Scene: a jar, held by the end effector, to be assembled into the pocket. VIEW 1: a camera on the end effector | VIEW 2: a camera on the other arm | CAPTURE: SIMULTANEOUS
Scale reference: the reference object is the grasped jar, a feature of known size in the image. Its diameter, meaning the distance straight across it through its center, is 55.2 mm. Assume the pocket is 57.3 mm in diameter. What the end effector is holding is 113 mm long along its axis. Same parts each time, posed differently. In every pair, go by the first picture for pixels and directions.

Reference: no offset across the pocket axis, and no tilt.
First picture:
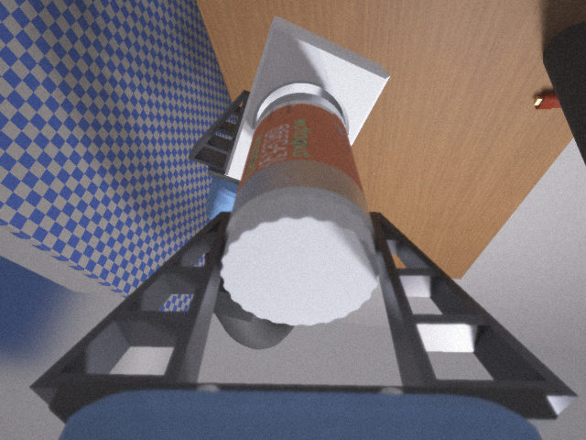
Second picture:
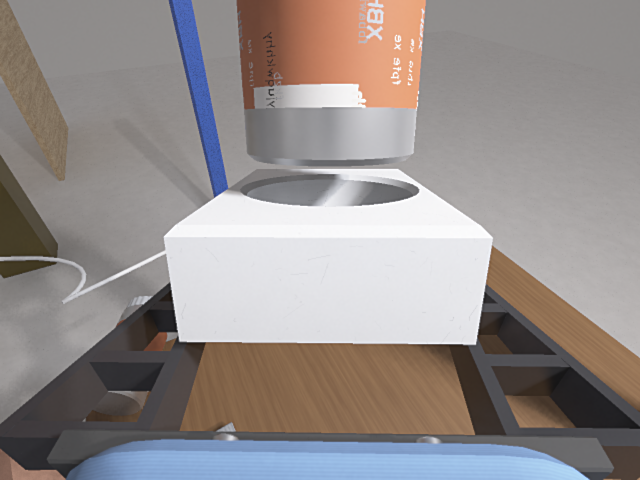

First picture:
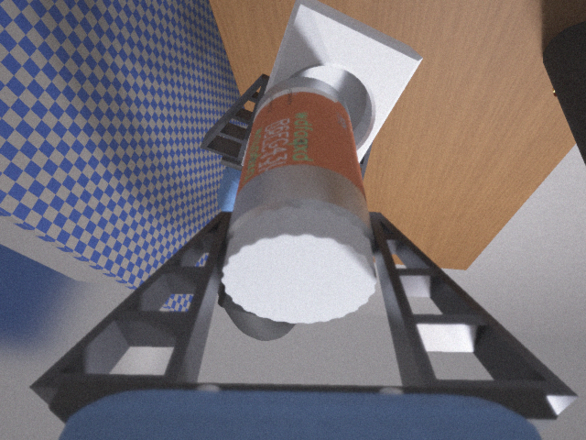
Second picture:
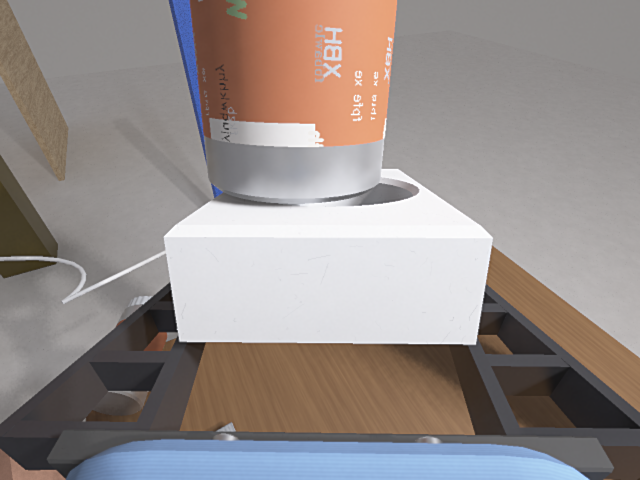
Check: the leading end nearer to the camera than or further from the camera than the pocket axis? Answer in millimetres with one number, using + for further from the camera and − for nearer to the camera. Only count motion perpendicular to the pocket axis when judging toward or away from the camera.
+0.4
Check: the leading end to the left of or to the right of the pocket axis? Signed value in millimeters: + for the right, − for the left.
-12.8
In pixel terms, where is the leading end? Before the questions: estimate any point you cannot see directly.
(302, 123)

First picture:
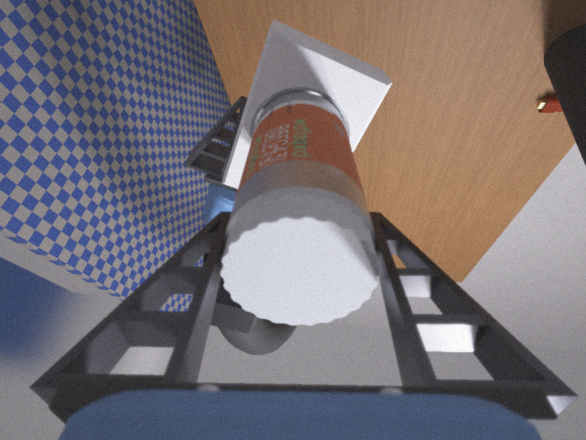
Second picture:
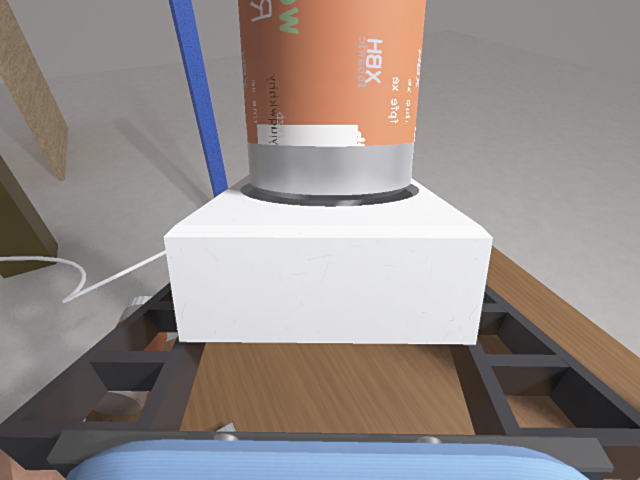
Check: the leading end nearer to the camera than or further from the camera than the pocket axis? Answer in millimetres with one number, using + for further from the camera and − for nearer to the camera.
-0.8
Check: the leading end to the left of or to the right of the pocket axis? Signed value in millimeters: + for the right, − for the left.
+0.5
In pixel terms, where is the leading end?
(300, 138)
